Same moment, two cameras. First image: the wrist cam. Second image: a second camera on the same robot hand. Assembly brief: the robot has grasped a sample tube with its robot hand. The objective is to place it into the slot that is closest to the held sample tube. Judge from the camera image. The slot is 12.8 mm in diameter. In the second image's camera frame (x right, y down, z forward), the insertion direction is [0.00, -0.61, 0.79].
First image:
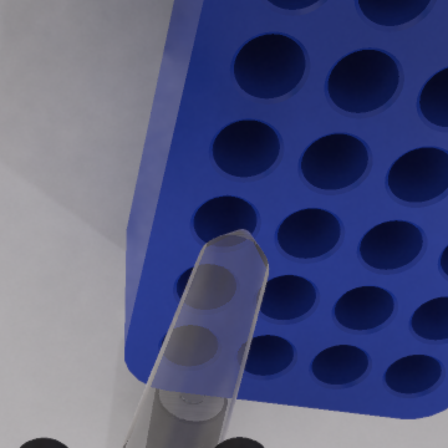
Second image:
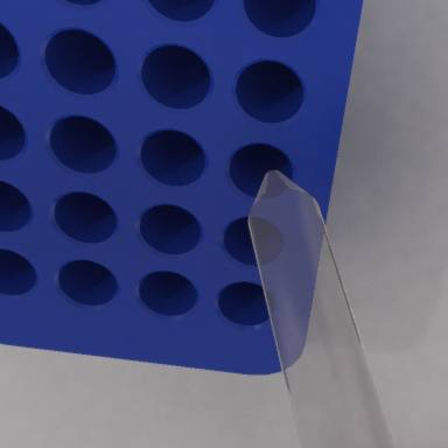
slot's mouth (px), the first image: (246, 151)
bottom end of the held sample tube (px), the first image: (242, 236)
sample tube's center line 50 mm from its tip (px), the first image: (178, 431)
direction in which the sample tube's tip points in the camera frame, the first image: [0.25, -0.47, 0.85]
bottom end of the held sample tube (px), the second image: (273, 176)
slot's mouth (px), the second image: (269, 94)
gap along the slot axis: 28.1 mm
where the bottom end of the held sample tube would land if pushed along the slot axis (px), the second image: (287, 99)
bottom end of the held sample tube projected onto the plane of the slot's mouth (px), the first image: (229, 146)
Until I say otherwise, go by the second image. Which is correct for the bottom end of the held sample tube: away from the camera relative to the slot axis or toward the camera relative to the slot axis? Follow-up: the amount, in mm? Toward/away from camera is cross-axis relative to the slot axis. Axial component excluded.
away, 0.1 mm
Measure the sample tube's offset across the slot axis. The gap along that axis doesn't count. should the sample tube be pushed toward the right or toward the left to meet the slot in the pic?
toward the left
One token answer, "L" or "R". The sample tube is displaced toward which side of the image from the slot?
R
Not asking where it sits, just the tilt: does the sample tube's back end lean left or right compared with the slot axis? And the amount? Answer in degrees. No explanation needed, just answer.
right, 16°
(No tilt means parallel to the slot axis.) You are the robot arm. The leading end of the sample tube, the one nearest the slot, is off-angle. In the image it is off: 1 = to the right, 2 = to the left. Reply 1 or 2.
2
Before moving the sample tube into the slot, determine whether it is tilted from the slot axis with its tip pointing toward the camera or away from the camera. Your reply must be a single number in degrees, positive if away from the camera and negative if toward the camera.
-5
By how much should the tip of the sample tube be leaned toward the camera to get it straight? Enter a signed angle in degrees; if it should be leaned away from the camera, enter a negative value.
-5°
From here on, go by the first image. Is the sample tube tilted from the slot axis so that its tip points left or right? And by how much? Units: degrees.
right, 12°
